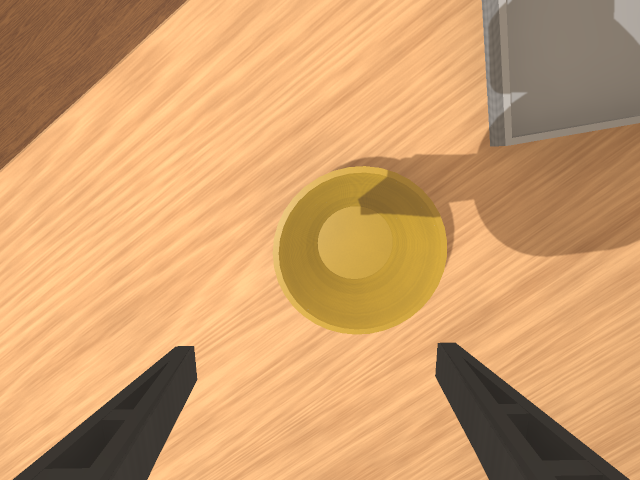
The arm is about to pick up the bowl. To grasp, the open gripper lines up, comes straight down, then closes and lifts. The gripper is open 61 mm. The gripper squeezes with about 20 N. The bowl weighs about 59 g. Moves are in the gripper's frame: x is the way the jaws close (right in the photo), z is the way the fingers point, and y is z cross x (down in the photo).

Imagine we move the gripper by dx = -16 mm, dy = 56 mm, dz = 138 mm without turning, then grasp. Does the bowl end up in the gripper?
No
